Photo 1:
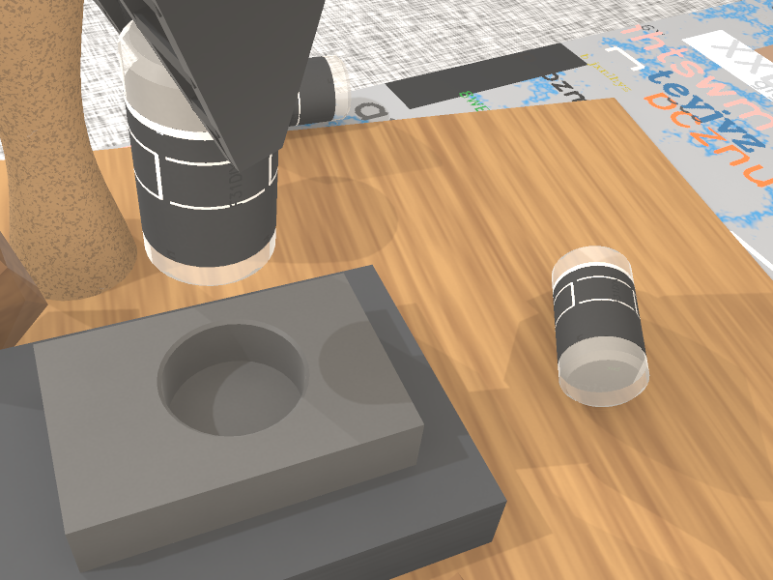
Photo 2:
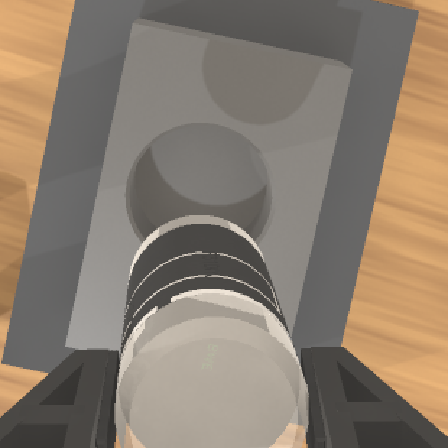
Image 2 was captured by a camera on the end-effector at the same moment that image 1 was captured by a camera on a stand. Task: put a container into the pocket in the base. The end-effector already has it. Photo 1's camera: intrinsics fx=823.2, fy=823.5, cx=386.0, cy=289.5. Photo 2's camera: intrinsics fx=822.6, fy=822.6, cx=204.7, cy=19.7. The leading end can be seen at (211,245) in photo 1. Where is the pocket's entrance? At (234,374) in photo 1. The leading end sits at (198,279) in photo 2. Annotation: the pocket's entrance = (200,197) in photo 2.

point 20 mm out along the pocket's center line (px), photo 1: (230,320)
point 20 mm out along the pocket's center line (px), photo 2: (200,222)
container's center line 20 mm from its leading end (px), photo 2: (203,324)
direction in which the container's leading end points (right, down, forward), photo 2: [-0.05, -0.07, 1.00]
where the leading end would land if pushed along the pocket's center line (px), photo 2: (199,209)
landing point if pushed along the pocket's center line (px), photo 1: (222,378)
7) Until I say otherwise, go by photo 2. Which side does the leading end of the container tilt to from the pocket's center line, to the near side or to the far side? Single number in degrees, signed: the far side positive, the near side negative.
0
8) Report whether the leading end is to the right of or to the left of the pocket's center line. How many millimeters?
0.2 mm left
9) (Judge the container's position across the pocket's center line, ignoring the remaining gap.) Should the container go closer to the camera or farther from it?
Closer
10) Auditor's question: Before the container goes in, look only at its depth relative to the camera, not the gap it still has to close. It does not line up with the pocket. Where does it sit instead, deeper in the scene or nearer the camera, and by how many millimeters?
Deeper in the scene, 3.0 mm
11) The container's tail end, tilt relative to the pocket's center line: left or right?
right
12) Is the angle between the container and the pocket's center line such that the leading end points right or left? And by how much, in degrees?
3 degrees left
